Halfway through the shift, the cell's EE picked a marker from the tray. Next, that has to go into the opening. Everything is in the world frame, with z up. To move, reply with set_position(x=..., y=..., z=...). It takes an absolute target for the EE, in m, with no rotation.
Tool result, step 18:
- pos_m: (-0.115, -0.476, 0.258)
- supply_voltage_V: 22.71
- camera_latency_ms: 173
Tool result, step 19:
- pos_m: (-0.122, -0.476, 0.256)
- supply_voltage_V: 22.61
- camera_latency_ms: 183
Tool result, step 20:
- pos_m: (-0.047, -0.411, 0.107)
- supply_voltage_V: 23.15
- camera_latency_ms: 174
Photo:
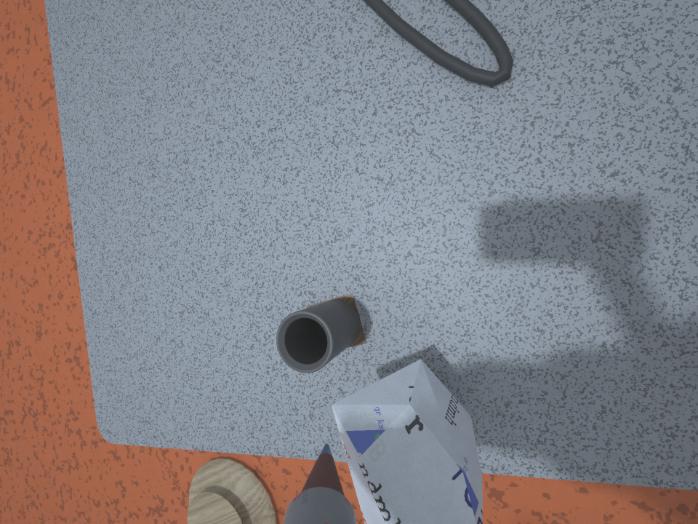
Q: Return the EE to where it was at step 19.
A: set_position(x=-0.122, y=-0.476, z=0.256)
